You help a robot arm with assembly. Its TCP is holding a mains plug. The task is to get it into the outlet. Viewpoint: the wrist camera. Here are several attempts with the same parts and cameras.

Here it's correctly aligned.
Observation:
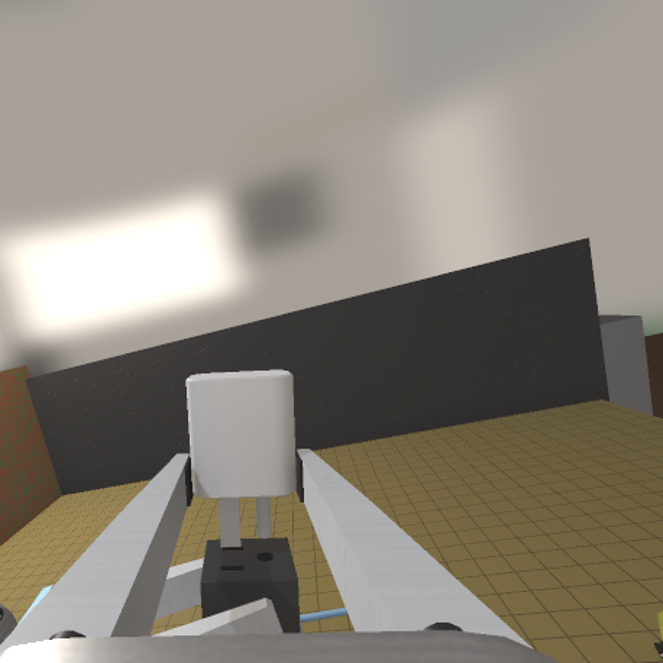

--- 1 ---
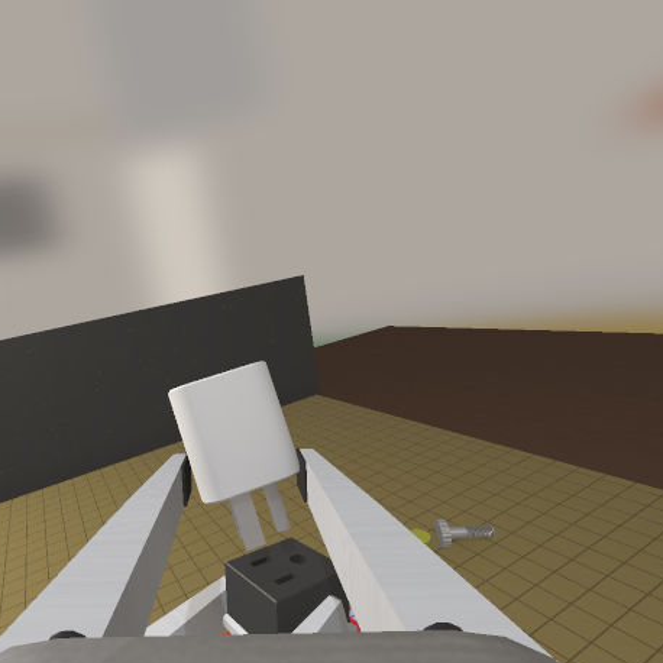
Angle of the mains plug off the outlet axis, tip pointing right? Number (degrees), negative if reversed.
16
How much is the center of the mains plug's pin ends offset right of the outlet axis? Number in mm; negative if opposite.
-5.2
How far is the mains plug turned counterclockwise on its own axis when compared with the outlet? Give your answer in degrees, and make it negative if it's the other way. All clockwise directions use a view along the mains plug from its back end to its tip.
-23
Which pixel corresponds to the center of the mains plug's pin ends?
(267, 536)

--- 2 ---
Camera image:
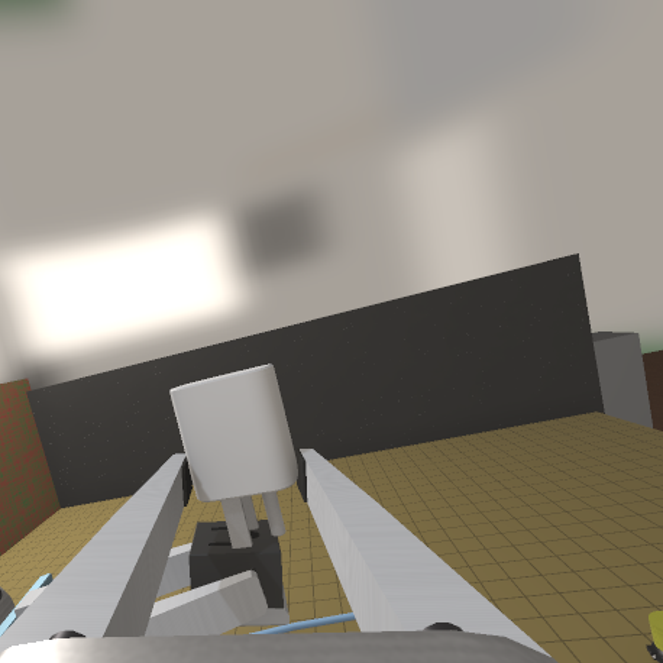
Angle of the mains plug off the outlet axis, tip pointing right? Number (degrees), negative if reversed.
11
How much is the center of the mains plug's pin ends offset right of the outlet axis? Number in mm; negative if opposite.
9.0
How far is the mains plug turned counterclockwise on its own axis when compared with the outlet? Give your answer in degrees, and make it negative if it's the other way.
-12
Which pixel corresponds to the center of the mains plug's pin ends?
(261, 536)

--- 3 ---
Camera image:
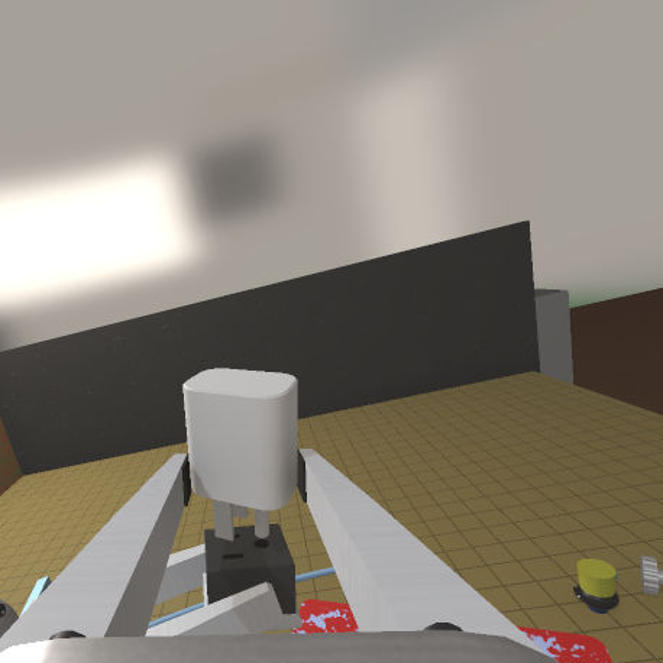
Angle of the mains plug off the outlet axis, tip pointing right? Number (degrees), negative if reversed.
0
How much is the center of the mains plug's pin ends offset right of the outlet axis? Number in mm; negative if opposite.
0.3
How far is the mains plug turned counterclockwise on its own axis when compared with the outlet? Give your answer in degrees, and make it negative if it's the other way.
-29
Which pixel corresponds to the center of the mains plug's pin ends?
(245, 530)

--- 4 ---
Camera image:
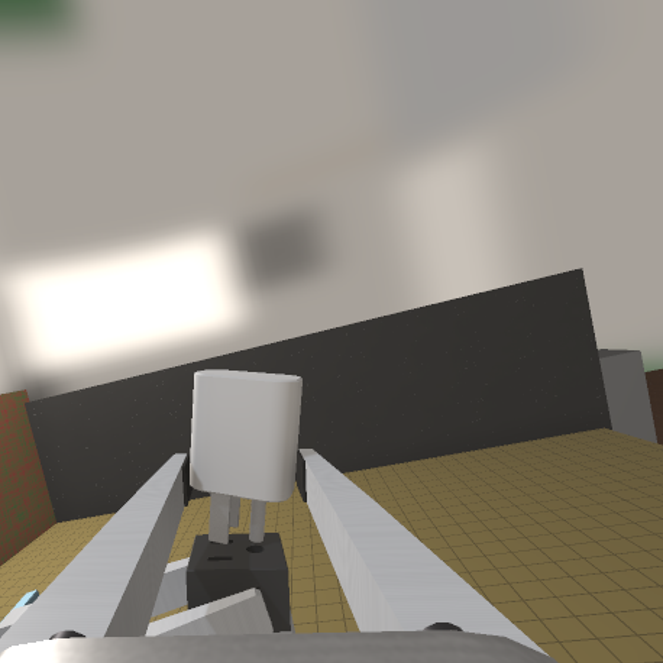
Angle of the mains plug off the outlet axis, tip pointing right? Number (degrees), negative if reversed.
-6
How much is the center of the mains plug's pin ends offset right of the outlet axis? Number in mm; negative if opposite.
0.8
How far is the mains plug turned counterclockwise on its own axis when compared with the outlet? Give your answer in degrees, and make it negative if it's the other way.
-15
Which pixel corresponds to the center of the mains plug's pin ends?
(238, 536)

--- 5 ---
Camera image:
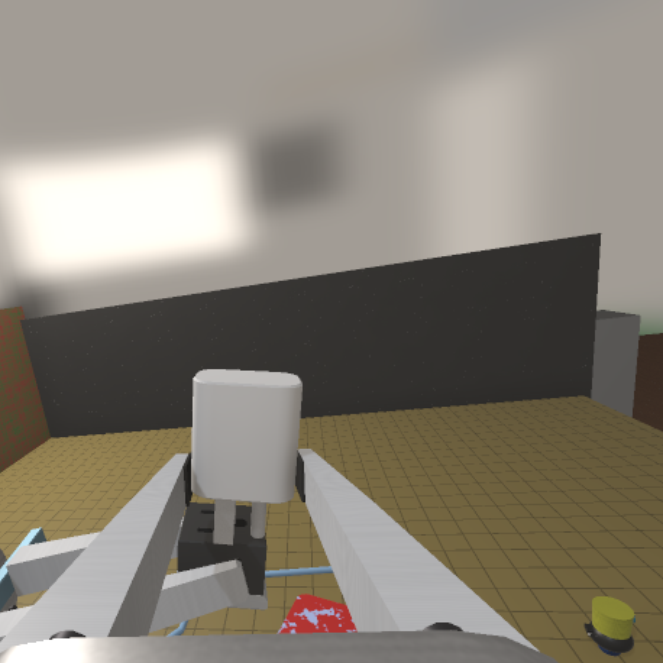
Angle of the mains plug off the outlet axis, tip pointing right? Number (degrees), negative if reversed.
0
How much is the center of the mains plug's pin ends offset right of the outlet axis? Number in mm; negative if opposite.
5.9
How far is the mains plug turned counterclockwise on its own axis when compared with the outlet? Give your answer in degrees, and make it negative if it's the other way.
-3
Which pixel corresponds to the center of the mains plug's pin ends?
(239, 534)

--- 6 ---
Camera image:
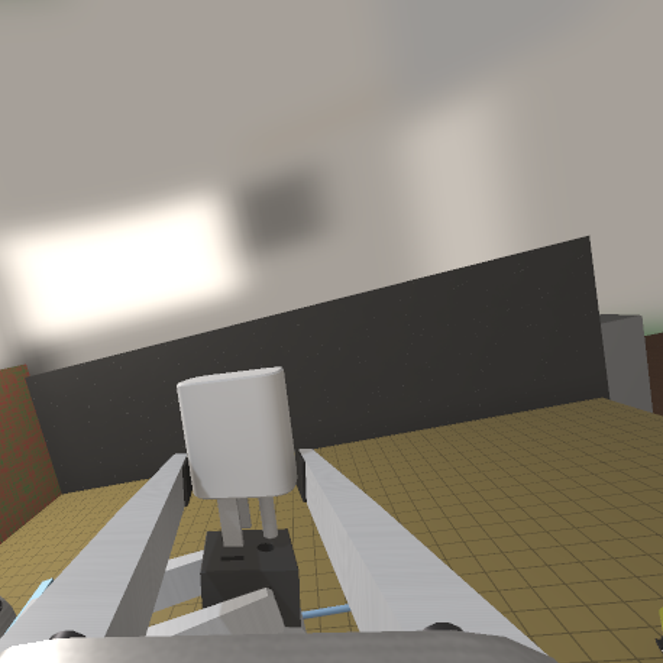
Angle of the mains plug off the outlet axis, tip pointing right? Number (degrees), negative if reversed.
5
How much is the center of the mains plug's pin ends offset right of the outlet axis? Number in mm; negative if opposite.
2.0
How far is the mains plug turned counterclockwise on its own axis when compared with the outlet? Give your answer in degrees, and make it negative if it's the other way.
-13
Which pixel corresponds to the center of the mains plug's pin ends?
(253, 536)

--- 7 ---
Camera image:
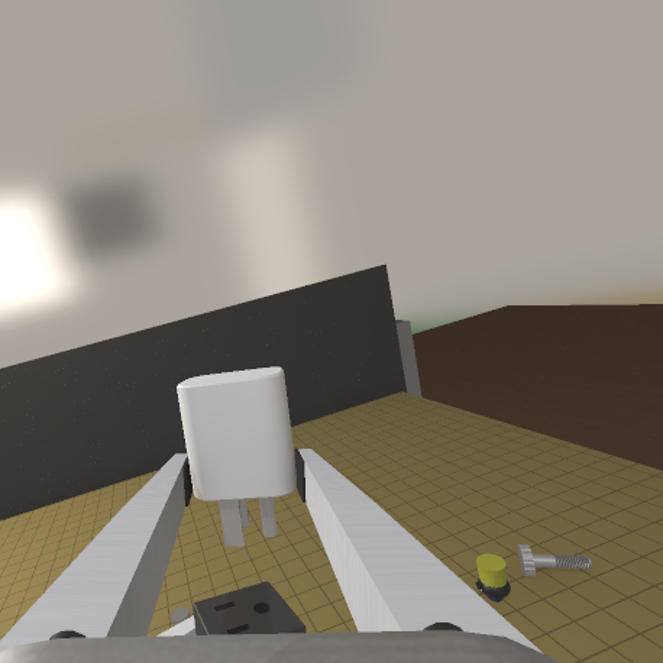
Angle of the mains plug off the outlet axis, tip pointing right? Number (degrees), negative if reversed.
3
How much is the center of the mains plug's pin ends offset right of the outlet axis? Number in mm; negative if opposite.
4.6
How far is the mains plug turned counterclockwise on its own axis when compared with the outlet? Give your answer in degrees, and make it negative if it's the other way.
-30
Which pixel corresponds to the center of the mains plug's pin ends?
(253, 535)
